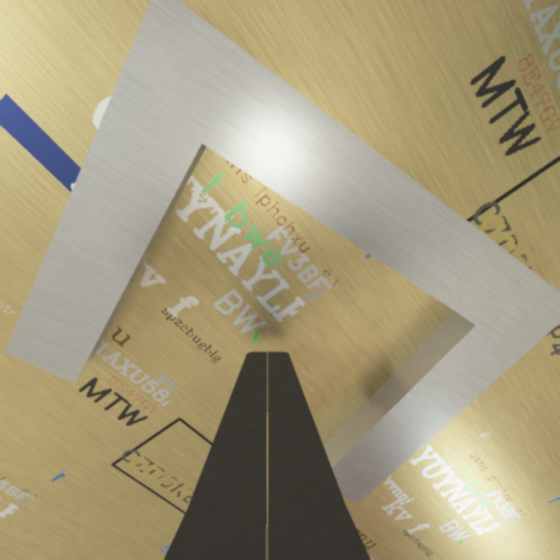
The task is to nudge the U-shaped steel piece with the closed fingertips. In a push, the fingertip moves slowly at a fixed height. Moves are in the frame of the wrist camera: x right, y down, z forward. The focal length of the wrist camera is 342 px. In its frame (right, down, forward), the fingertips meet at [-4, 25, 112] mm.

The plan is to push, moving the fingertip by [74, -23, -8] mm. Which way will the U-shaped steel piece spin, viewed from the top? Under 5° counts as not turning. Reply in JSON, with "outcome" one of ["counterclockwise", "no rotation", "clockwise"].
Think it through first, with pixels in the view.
The push goes from [267, 357] to [507, 286].
In the view, it goes mostly right.
The center of mass is at [313, 288].
The push's line passes below the center of mass.
Pushing right, below the center of mass, turns it counterclockwise.
Answer: {"outcome": "counterclockwise"}

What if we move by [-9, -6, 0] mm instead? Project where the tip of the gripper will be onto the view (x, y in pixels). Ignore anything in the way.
[239, 338]
